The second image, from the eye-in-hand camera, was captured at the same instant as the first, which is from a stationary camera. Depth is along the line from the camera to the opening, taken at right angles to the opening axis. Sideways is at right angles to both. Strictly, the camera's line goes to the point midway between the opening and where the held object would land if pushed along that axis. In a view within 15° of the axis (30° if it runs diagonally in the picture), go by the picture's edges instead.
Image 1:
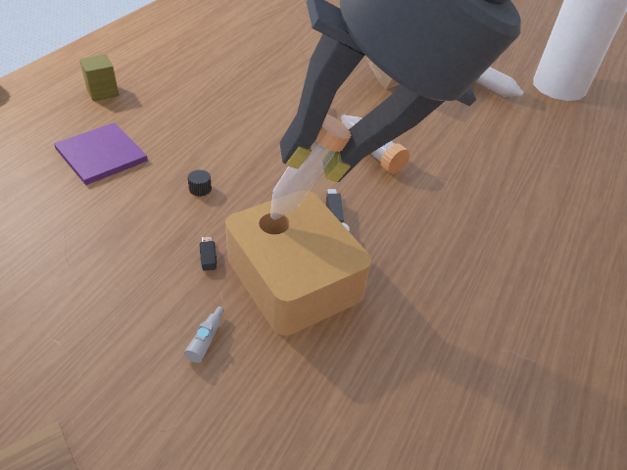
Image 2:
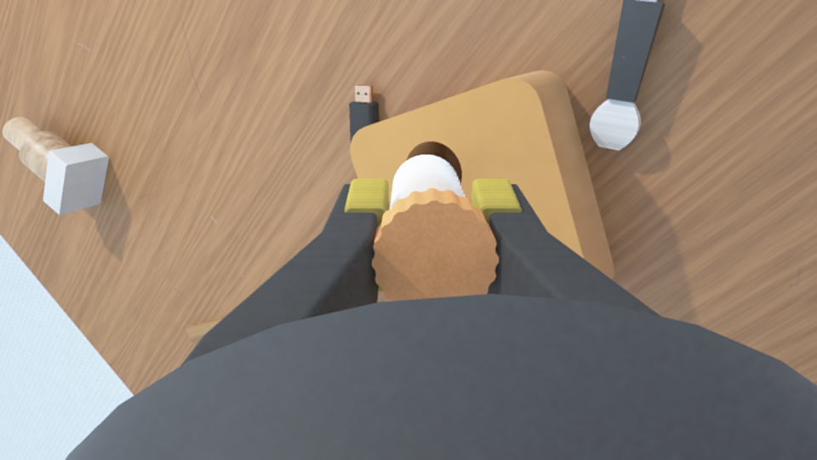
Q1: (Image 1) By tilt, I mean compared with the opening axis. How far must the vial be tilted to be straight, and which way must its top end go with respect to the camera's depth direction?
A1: 7 degrees, top end toward the camera
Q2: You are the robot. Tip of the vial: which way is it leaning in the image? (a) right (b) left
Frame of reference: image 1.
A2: b
